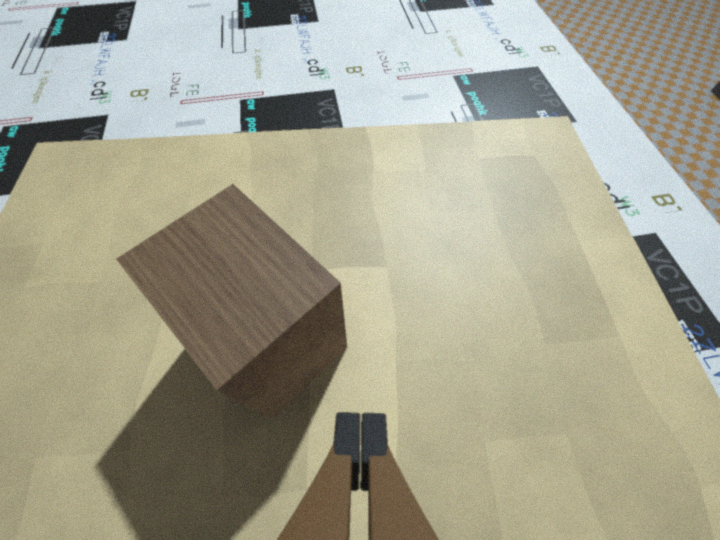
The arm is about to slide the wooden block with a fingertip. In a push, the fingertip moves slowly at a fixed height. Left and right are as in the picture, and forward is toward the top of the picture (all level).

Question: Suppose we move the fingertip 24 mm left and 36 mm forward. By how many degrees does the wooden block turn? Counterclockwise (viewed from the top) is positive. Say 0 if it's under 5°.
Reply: 8

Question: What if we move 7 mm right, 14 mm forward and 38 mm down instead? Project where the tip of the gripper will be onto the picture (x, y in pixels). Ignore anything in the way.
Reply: (376, 401)

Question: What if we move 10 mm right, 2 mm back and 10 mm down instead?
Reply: (388, 436)

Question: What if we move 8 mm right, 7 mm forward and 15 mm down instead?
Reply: (380, 411)

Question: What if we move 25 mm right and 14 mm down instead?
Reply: (427, 430)

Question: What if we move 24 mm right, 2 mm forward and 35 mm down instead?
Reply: (417, 428)

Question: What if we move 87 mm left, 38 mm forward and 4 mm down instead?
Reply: (145, 324)
